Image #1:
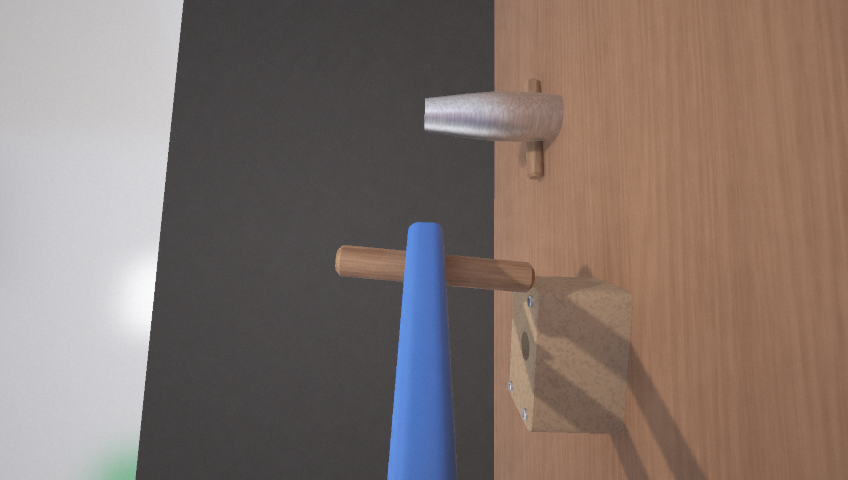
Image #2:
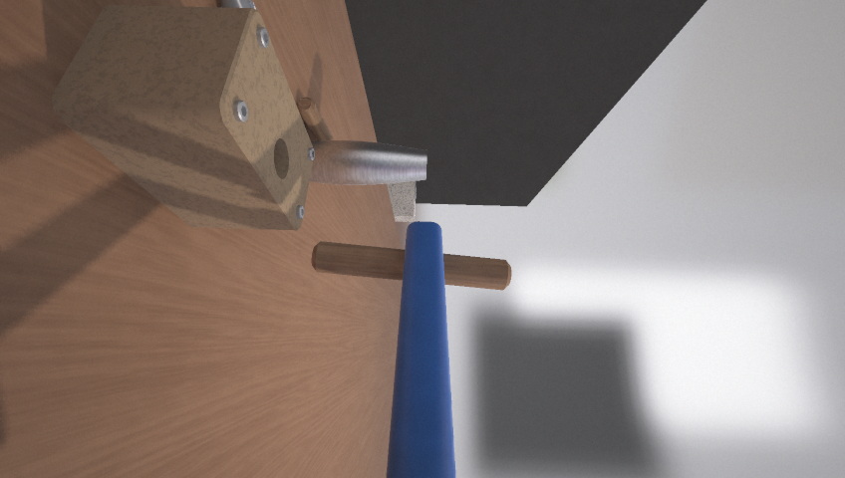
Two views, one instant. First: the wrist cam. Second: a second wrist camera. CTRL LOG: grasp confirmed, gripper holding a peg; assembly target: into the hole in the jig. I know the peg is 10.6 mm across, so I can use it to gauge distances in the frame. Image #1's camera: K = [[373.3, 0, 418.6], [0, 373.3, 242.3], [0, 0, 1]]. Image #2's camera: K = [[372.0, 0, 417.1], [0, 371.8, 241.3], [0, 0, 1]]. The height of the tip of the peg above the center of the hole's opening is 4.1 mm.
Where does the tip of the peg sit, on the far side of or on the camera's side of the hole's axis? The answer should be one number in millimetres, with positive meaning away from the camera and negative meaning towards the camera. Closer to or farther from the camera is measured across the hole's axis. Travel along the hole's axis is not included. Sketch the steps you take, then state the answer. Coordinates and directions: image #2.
Image #2: tip at [314, 256], hole at [281, 159]
Image #1: tip at [531, 277], hole at [525, 345]
Let g be the gap along the axis, d the offset away from image #2's camera, and s the offset downward in image #2
s ≈ 29.6 mm
In image #2 it looks 8.9 mm out along the axis: 0.94 g + 0.35 d - 0.05 s = 8.9
In image #1 it looks -22.8 mm across the axis (down is positive): -0.99 d - 0.15 s = -22.8
Solving: g = 4.1 mm, d = 18.5 mm
Answer: 18.5

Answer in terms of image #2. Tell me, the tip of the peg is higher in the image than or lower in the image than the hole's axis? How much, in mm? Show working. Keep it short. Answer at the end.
Tip at [314, 256], hole at [281, 159]
Gap along the axis ≈ 4.1 mm
Pushed straight in, it lands at [302, 255]
Its miss has a component of 95.3 px down in the image
Scale that way ≈ 3.22 px/mm
Offset = 95.3 / 3.22 = 29.6 mm
Answer: lower, 29.6 mm

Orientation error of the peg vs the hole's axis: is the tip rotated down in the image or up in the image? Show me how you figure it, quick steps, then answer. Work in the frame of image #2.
Tip at [314, 256]
50 mm back along its center line: [460, 270]
If it were straight, that would be at [461, 260]
The difference has a component of 10.8 px down in the image
At about 2.91 px/mm, that's 10.8 / 2.91 = 3.7 mm
Its tail end leans asin(3.7 / 50) = 4° that way, so its tip points up in the image
Answer: up

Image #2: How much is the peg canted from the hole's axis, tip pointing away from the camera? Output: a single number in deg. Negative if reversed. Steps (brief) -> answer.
If it were straight, the peg would be seen about 74° from end-on
It's seen about 77° from end-on
Its tail end leans 77 - 74 = 3° away from the camera, so its tip points towards the camera
Answer: -3
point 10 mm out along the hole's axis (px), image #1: [500, 345]
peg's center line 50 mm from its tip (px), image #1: [387, 264]
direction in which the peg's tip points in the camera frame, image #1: [0.99, 0.09, 0.05]
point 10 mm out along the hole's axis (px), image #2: [316, 160]
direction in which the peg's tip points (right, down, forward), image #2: [-0.99, -0.10, -0.04]
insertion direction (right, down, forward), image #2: [-1.00, -0.03, 0.01]
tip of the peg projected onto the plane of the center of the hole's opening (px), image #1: [543, 278]

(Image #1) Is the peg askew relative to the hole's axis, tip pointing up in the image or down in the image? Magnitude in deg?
down, 4°

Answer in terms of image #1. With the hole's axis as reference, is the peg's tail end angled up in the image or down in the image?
up
